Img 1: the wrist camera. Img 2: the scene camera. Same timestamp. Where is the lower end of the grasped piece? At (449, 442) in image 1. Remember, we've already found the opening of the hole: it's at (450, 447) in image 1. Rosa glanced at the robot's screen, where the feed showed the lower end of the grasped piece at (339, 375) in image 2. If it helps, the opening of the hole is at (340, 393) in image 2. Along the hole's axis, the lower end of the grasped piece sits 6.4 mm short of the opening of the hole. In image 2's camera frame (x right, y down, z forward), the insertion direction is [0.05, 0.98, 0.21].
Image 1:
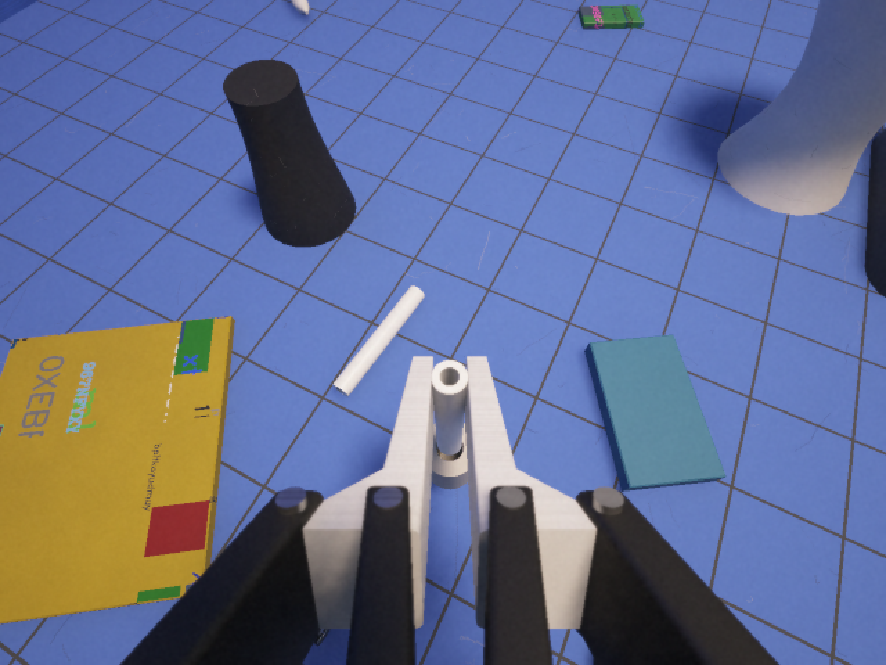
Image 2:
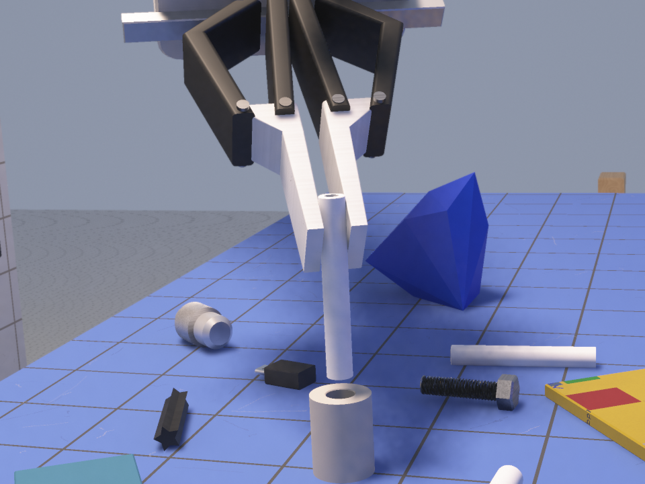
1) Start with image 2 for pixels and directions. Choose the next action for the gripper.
It's lined up and straight, so guide it straight in.
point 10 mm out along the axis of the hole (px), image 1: (450, 440)
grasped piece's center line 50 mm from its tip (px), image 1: (449, 394)
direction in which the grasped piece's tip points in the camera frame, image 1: [0.00, 0.47, 0.89]
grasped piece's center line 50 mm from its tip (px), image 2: (333, 232)
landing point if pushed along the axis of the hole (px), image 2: (340, 393)
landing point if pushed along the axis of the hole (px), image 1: (449, 447)
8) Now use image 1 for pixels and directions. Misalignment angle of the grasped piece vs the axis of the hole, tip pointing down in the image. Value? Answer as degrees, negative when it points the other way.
0
